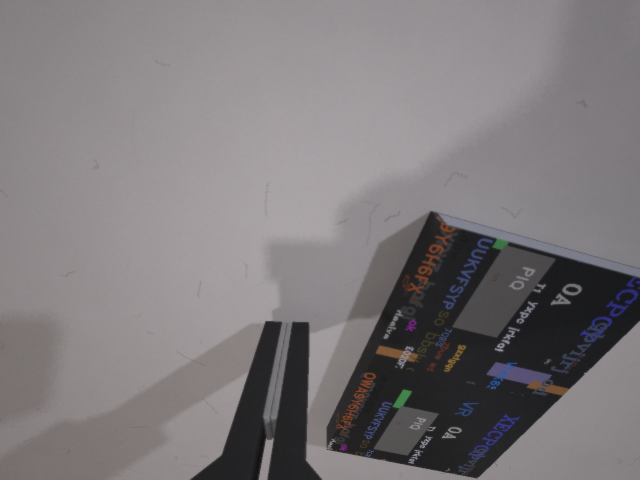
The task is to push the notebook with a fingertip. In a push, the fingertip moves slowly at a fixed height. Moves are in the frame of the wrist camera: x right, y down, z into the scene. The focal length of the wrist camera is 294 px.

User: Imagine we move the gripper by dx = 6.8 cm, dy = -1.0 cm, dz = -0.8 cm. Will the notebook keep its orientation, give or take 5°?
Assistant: No.
